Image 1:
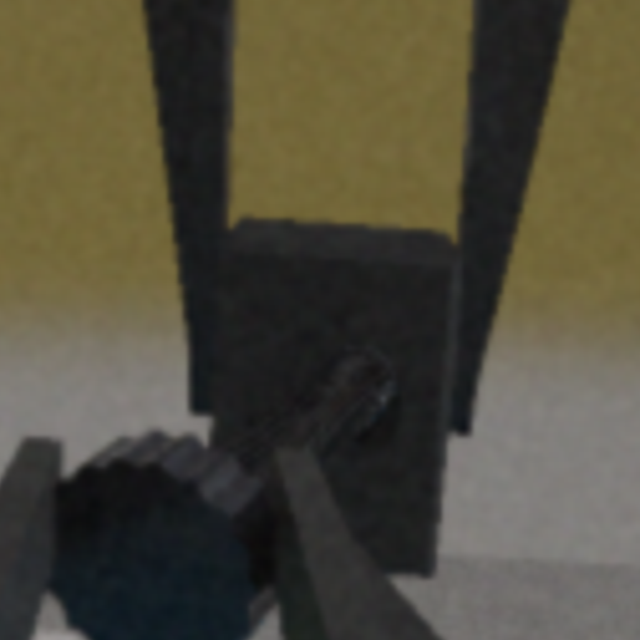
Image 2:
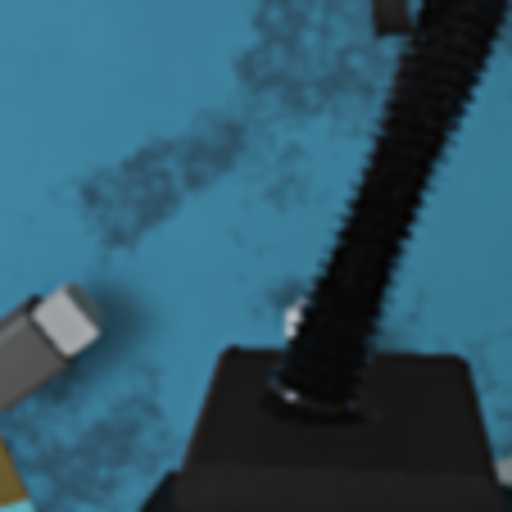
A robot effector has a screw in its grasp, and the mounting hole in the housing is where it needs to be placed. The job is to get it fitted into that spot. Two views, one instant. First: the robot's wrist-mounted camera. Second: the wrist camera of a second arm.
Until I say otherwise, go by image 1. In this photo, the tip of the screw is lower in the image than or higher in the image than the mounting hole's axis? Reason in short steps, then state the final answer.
Tip at (361, 378), mounting hole at (347, 407)
Gap along the axis ≈ 1.8 mm
Pushed straight in, it lands at (361, 376)
Its miss has a component of 32.1 px up in the image
Scale that way ≈ 7.45 px/mm
Offset = 32.1 / 7.45 = 4.3 mm
=> Higher
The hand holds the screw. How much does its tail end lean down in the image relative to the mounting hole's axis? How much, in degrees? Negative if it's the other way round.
9
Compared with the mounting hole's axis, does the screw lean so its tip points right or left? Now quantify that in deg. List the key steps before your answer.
Tip at (361, 378)
50 mm back along its center line: (193, 527)
If it were straight, that would be at (360, 470)
The difference has a component of 167.3 px left
At about 9.97 px/mm, that's 167.3 / 9.97 = 16.8 mm
Its tail end leans asin(16.8 / 50) = 20° that way, so its tip points right
=> Right, 20 degrees
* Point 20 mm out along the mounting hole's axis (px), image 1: (345, 441)
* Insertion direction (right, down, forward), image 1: [0.16, -0.29, 0.94]
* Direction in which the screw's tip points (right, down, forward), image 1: [0.48, -0.40, 0.78]
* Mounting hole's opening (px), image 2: (323, 403)
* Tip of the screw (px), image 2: (308, 400)
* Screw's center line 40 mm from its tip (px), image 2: (446, 53)
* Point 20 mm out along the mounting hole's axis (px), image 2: (328, 226)
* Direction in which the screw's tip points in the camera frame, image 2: [-0.36, 0.90, 0.26]
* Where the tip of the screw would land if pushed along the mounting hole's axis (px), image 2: (307, 416)
